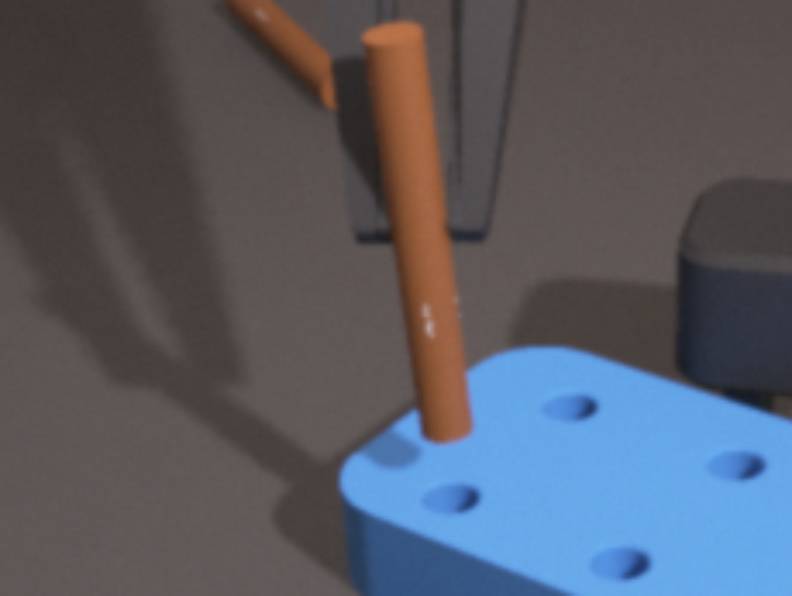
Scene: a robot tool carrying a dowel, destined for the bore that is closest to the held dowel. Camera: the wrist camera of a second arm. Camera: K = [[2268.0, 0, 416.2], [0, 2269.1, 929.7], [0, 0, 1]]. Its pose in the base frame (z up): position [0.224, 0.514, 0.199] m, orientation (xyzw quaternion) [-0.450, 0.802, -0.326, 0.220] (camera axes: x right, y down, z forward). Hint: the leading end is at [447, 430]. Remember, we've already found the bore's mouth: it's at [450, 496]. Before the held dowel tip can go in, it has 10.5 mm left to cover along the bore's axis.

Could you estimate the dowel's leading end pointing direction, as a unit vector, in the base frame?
[-0.09, -0.03, -1.00]
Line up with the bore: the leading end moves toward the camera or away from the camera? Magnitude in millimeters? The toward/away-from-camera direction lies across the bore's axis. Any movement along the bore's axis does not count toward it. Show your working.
Leading end at [447, 430], bore at [450, 496]
Gap along the axis ≈ 10.5 mm
Pushed straight in, it lands at [450, 493]
Its miss has a component of 3.1 px away from the camera
Scale that way ≈ 3.8 px/mm
Offset = 3.1 / 3.8 = 0.8 mm
Answer: 0.8 mm toward
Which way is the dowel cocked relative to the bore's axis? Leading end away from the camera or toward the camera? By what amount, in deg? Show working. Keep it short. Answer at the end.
Leading end at [447, 430]
50 mm back along its center line: [399, 81]
If it were straight, that would be at [427, 88]
The difference has a component of 10.3 px away from the camera
At about 3.3 px/mm, that's 10.3 / 3.3 = 3.1 mm
Its top leans asin(3.1 / 50) = 4° that way, so its leading end points toward the camera
Answer: 4° toward
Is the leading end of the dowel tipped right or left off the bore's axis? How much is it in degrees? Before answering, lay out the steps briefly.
Leading end at [447, 430]
50 mm back along its center line: [399, 81]
If it were straight, that would be at [427, 88]
The difference has a component of 28.0 px left
At about 7.81 px/mm, that's 28.0 / 7.81 = 3.6 mm
Its top leans asin(3.6 / 50) = 4° that way, so its leading end points right
Answer: 4° right
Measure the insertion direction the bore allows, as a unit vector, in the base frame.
[0.00, 0.00, -1.00]
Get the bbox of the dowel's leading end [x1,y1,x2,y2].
[420, 417, 473, 443]
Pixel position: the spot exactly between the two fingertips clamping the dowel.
[419, 237]
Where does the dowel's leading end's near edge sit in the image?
[447, 443]
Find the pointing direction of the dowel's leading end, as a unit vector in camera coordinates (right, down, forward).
[0.13, 0.76, 0.64]
